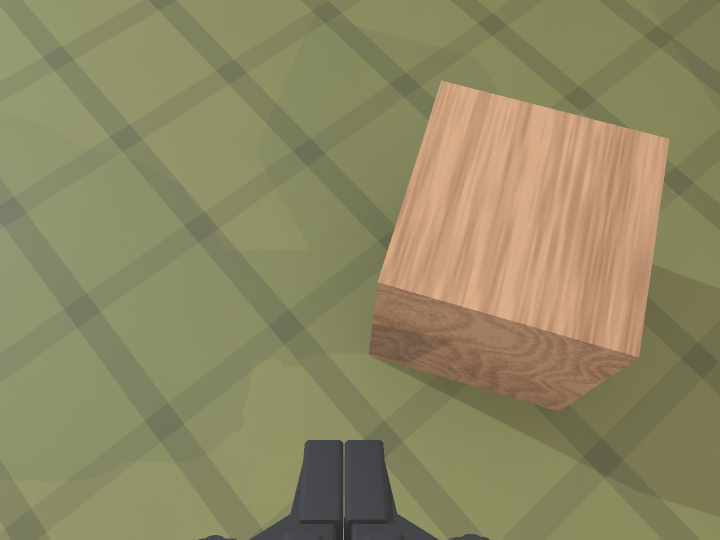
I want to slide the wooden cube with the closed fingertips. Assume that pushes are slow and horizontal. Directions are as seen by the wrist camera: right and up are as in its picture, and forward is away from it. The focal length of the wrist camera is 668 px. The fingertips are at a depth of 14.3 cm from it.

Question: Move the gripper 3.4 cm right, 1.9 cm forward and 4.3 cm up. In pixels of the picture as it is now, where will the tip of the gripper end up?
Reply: (486, 270)

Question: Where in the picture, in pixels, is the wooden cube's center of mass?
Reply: (504, 257)

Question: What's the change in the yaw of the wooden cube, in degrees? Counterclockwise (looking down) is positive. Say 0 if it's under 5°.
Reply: 0

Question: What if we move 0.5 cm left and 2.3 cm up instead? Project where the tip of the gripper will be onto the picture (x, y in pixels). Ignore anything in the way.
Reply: (320, 362)
